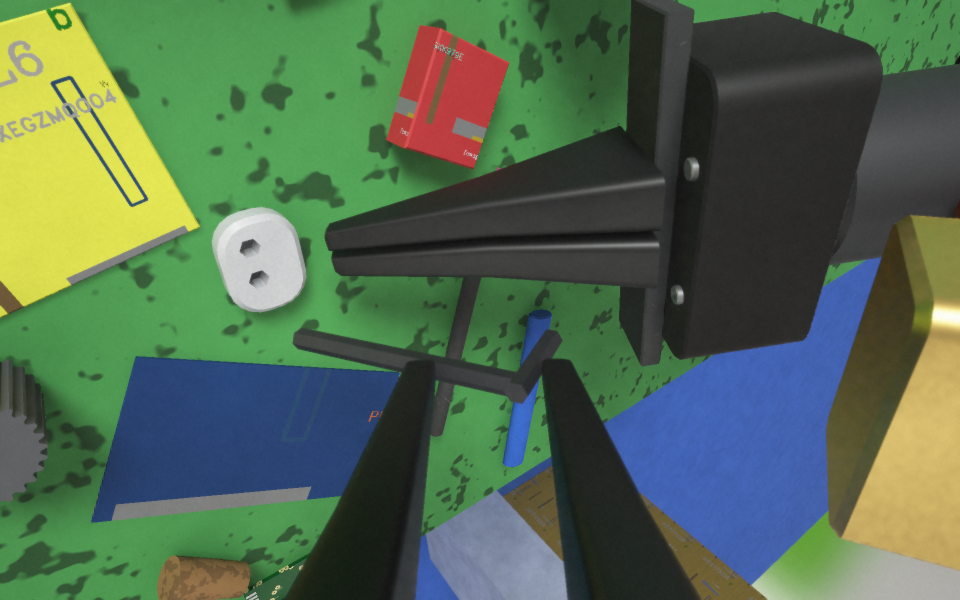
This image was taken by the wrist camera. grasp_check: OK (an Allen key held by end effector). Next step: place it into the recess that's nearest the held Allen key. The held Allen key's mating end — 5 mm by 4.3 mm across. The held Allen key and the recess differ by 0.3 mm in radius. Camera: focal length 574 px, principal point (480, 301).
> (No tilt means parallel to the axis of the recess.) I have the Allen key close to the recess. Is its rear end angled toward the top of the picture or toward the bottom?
Top
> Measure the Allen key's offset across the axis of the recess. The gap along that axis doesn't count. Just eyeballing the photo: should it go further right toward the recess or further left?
It should go further right.
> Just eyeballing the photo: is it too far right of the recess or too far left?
It's too far left.
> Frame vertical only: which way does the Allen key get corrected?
Toward the bottom
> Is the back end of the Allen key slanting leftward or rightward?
It slants rightward.
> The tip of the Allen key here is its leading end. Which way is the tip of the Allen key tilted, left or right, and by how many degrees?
Left, 30 degrees
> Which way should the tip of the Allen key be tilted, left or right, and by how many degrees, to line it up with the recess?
Right, 30 degrees
